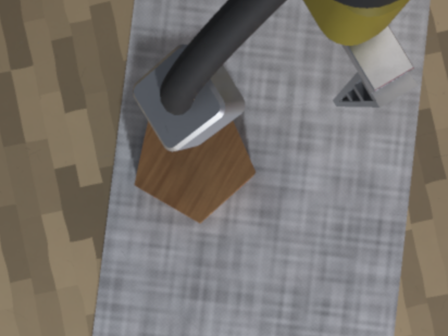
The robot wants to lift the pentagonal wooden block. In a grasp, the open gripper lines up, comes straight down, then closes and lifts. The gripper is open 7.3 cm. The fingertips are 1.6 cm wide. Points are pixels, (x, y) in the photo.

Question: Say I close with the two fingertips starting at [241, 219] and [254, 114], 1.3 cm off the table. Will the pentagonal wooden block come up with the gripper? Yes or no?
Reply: No
